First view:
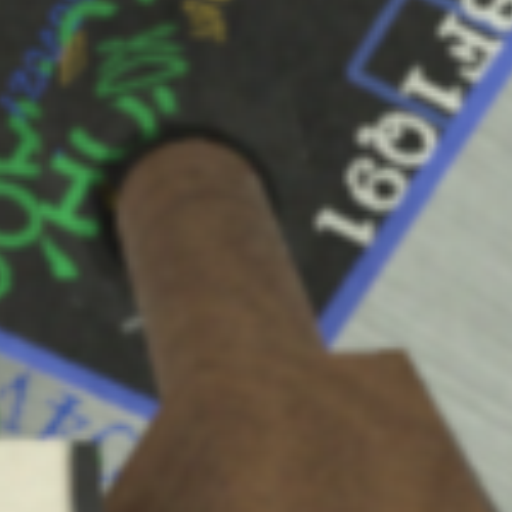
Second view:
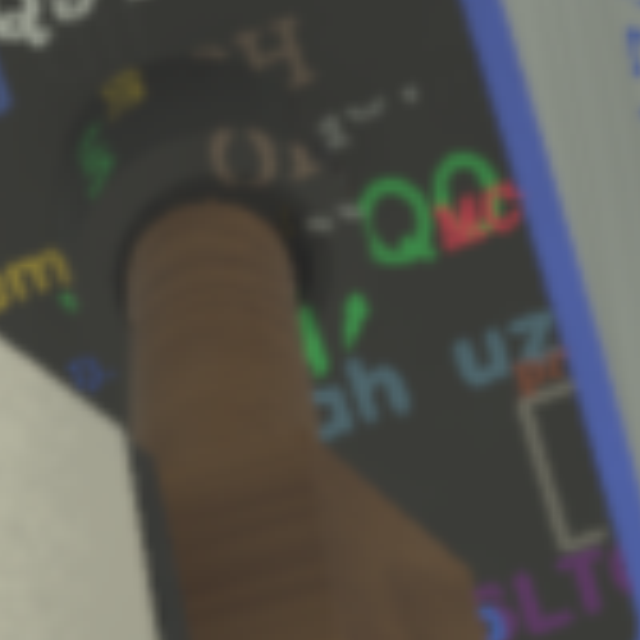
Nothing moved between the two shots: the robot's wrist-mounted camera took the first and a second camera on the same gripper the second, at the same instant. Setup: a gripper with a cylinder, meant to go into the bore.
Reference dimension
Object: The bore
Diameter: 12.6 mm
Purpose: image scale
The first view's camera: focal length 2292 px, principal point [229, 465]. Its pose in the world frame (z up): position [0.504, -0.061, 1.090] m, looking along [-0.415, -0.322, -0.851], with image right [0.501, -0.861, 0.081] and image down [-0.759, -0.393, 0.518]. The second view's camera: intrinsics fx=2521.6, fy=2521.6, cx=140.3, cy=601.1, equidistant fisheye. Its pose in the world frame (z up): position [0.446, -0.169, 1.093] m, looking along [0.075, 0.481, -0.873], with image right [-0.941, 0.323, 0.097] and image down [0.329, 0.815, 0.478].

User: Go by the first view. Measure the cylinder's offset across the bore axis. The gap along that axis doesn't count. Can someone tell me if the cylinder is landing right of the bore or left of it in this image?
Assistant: It's landing right of it.
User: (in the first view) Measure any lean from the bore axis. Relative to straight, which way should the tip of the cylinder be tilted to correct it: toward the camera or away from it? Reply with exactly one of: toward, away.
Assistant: toward
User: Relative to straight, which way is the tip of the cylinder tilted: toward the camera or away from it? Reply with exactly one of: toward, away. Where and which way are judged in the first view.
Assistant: away
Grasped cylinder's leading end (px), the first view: [191, 211]
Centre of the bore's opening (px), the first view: [180, 216]
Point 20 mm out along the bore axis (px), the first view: [199, 345]
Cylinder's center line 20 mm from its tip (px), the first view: [227, 322]
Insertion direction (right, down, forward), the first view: [-0.08, -0.52, 0.85]
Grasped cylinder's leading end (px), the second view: [209, 278]
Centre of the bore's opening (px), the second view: [223, 275]
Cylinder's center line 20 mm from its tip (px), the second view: [222, 405]
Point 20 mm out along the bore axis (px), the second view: [265, 396]
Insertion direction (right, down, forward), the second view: [-0.10, -0.48, 0.87]
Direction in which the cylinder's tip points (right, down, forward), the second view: [-0.01, -0.49, 0.87]
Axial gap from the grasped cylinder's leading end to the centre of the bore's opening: 1 mm
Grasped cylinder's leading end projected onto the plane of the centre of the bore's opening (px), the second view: [208, 275]
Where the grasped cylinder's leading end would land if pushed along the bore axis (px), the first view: [190, 208]
